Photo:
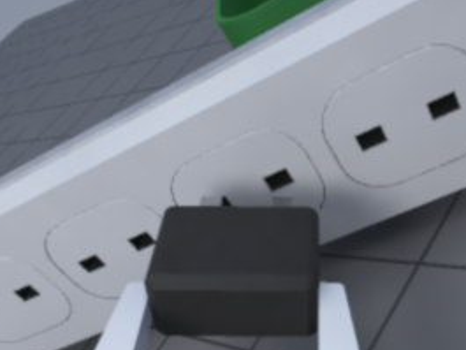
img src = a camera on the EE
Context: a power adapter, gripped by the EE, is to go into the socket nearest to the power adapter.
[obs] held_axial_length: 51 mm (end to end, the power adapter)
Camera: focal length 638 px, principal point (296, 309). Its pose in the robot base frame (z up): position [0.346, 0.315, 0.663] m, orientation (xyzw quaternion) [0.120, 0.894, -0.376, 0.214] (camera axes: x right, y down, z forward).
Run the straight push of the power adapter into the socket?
Not yet. Turn the power adapter 28 deg anticlockwise, as seen from its tail end. Then guide it straight in.

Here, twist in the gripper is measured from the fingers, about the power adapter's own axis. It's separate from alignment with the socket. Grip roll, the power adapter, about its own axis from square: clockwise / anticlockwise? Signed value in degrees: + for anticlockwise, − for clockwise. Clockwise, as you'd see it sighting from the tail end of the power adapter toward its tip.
0

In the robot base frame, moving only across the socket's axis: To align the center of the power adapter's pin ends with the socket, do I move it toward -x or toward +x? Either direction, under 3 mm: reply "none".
none

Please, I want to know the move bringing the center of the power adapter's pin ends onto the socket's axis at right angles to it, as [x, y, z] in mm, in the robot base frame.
[0.0, 0.0, 0.0]

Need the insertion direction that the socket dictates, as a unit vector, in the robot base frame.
[-0.08, -1.00, 0.00]

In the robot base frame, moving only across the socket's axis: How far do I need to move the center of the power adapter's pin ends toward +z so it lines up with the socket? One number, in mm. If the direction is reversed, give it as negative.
0

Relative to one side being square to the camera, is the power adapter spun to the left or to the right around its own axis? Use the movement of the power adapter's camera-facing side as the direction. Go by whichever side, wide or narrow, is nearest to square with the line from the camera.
left

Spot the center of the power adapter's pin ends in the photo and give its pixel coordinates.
(247, 201)

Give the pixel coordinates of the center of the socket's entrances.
(248, 193)

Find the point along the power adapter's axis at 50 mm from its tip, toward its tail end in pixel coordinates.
(233, 312)

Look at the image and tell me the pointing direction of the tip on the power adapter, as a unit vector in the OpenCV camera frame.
[0.02, -0.69, 0.72]

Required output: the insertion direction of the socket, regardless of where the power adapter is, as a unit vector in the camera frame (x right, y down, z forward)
[0.02, -0.72, 0.70]

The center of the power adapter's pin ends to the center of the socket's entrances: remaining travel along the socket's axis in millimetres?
4 mm

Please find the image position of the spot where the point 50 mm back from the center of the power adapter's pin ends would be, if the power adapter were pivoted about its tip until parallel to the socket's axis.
(234, 317)

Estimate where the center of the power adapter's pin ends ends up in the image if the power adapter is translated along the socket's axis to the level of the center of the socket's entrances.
(248, 193)
